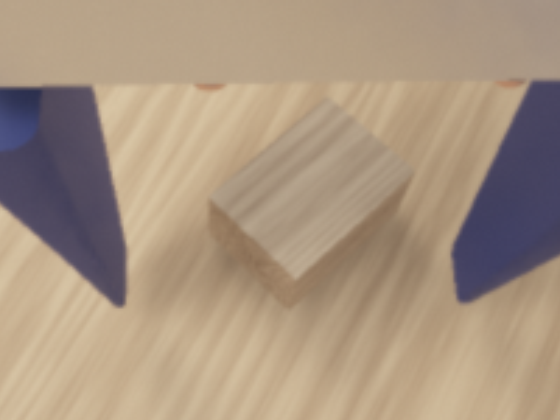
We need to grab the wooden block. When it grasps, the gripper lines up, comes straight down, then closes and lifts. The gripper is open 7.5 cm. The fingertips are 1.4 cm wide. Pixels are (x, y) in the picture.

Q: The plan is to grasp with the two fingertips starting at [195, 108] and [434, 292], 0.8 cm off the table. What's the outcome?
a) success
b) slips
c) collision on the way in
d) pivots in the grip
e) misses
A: a
